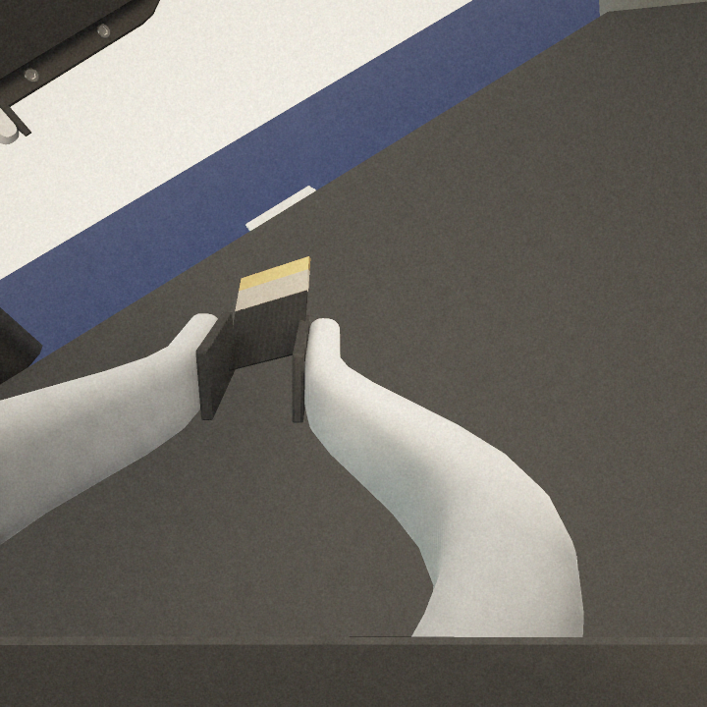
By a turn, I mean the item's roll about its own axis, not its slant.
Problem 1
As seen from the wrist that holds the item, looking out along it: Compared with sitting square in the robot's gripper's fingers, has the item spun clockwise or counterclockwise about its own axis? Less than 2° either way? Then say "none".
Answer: counterclockwise

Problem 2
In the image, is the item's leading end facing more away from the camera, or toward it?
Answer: away
